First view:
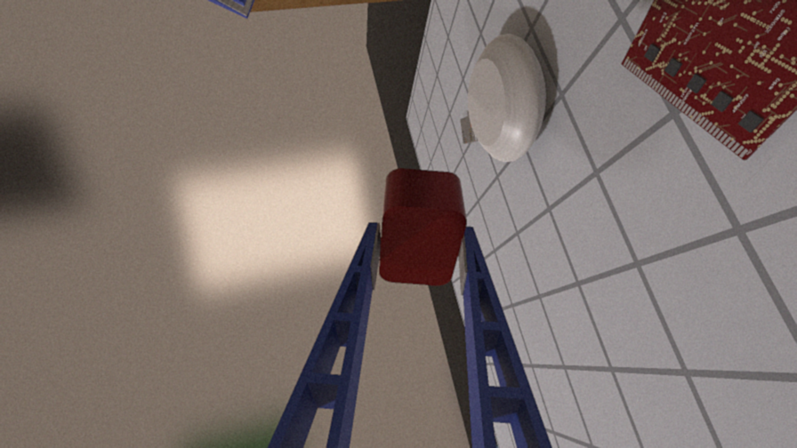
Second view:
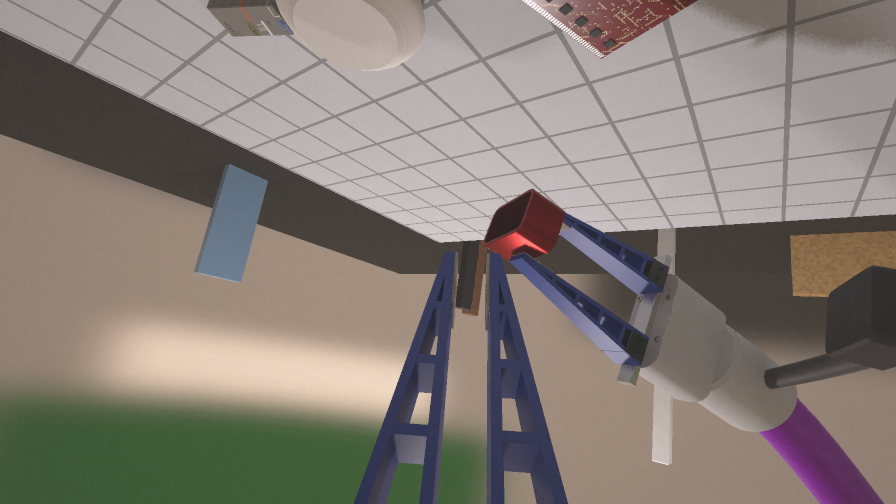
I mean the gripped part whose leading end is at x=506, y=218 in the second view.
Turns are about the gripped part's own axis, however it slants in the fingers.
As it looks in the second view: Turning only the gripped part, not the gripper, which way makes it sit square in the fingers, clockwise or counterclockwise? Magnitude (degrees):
Clockwise, 5 deg
